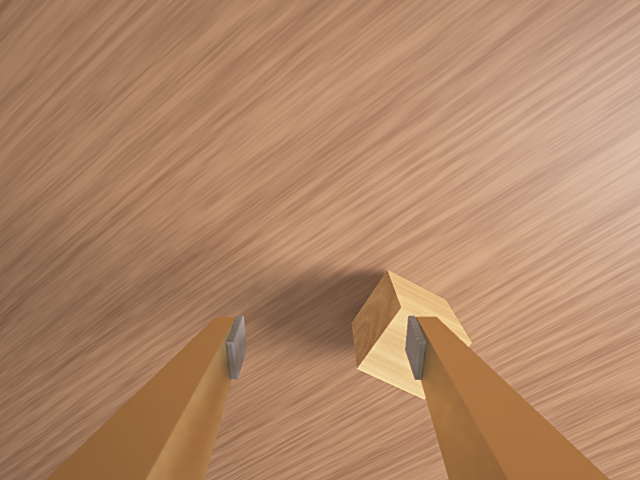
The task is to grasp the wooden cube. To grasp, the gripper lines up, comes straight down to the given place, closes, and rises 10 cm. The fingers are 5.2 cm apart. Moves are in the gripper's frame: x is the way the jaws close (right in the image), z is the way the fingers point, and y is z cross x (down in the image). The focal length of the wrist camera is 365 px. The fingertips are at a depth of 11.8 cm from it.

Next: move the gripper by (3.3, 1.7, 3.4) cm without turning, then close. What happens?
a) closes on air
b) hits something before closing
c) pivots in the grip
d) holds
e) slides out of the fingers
d

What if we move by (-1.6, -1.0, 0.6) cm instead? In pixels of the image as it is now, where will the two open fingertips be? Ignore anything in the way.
(198, 296) and (355, 296)

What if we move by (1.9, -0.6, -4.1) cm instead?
(292, 424) and (538, 425)
